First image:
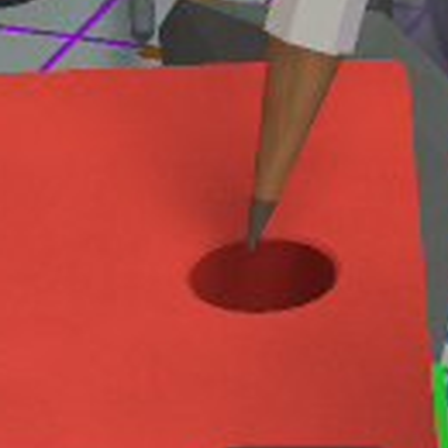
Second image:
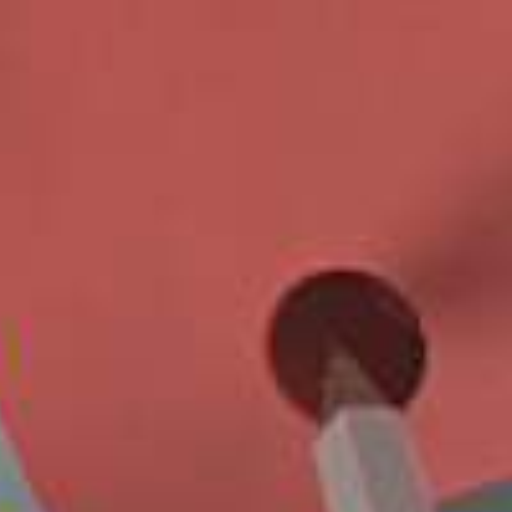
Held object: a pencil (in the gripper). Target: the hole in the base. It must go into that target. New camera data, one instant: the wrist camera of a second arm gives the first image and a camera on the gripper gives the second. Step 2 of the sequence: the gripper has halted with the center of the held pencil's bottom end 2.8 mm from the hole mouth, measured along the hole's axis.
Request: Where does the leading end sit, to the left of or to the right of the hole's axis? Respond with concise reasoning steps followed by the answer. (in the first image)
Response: Leading end at (250, 248), hole at (262, 271)
Gap along the axis ≈ 2.8 mm
Pushed straight in, it lands at (251, 270)
Its miss has a component of 10.8 px to the left
Scale that way ≈ 9.44 px/mm
Offset = 10.8 / 9.44 = 1.1 mm
=> Left
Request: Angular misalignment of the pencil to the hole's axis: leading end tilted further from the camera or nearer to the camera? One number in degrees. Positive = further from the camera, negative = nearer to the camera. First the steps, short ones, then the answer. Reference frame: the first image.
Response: If it were straight, the pencil would be seen about 60° from end-on
It's seen about 77° from end-on
Its back end leans 77 - 60 = 17° further from the camera, so its leading end points nearer to the camera
=> -17
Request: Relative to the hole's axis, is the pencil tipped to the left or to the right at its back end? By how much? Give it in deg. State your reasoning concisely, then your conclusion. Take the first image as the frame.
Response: Leading end at (250, 248)
20 mm back along its center line: (300, 67)
If it were straight, that would be at (240, 78)
The difference has a component of 61.2 px to the right
At about 9.74 px/mm, that's 61.2 / 9.74 = 6.3 mm
Its back end leans asin(6.3 / 20) = 18° that way, so its leading end points to the left
=> 18° right
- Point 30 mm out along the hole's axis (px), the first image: (248, 14)
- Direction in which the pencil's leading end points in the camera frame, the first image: [-0.27, 0.93, 0.27]
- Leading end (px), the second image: (335, 345)
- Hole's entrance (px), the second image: (345, 349)
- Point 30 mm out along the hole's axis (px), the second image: (253, 433)
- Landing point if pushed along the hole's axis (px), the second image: (343, 338)
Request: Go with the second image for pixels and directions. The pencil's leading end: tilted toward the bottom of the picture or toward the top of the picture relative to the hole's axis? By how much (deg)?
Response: 10° up
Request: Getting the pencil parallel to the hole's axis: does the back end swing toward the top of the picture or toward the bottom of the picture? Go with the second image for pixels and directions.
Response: Up
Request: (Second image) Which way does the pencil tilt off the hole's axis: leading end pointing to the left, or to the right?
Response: Left
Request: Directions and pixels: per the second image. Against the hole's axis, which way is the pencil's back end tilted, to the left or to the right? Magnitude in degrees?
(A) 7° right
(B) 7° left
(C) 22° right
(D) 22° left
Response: C
